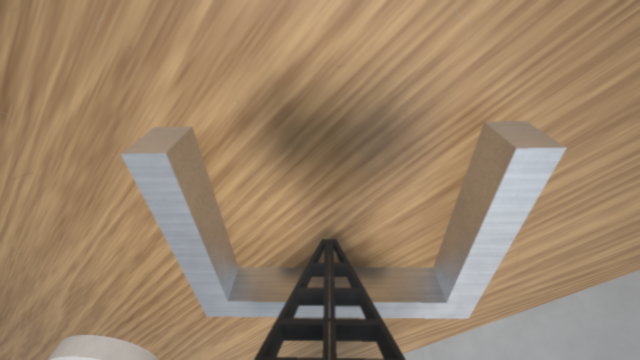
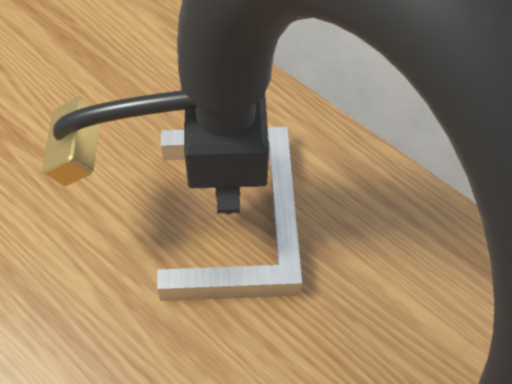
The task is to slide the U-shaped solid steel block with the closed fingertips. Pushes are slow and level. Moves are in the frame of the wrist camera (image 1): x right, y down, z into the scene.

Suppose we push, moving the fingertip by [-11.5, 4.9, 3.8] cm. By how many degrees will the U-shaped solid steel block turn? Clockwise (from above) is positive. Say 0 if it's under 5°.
-7

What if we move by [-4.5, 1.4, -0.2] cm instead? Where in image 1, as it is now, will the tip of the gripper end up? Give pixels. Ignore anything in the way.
[241, 270]

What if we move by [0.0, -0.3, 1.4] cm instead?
[328, 230]

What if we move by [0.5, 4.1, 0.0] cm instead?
[337, 321]
